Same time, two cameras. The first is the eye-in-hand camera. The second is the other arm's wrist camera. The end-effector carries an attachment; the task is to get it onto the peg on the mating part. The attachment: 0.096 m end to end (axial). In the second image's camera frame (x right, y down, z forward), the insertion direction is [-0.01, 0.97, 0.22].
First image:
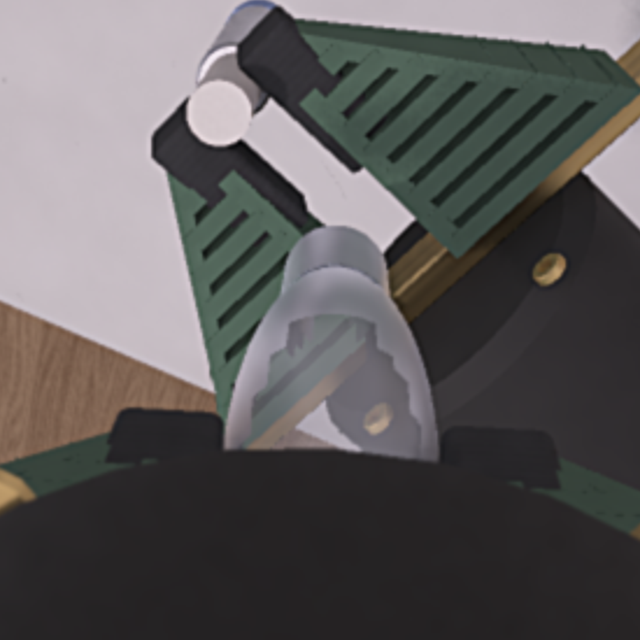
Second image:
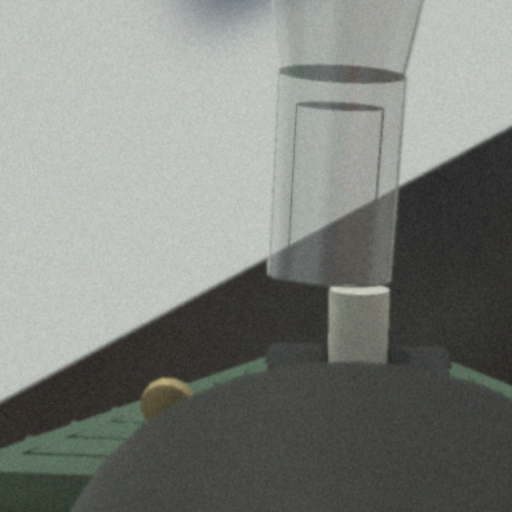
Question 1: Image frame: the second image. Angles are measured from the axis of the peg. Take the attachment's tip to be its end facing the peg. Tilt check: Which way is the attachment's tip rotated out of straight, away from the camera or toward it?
The tip is rotated 2.0° toward the camera.

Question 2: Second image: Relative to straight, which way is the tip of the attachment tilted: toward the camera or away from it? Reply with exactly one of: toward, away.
toward

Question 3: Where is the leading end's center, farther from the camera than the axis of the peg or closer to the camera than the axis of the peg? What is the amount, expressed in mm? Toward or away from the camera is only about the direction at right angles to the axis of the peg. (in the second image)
27 mm closer

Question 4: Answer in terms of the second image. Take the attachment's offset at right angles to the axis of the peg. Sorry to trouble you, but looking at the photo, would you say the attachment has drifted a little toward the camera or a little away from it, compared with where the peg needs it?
toward

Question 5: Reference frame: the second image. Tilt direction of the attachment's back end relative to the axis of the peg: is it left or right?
right

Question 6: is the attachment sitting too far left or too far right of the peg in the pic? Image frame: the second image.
too far left

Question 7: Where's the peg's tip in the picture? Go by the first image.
[219, 113]

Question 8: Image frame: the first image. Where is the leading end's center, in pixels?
[335, 274]

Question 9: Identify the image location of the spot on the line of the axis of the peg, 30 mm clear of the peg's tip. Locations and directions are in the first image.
[194, 163]

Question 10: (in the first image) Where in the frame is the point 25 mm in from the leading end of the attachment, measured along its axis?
[334, 325]

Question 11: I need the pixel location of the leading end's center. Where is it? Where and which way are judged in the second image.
[328, 278]

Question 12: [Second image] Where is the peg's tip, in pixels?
[359, 289]

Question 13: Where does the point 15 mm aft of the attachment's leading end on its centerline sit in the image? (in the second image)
[337, 146]

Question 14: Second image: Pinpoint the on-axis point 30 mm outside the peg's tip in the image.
[364, 82]

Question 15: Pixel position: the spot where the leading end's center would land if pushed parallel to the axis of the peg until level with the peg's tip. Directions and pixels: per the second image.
[328, 327]

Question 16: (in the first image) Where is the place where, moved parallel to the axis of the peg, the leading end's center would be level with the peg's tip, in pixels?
[336, 262]

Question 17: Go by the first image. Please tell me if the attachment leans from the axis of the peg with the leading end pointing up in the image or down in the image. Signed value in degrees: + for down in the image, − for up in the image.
+3.5

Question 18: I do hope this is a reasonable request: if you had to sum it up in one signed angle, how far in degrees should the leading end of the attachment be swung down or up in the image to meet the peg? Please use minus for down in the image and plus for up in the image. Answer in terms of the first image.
+3.5°

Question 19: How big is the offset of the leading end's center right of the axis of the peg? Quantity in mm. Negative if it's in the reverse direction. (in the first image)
+17

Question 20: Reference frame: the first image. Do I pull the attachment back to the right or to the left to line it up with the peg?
left
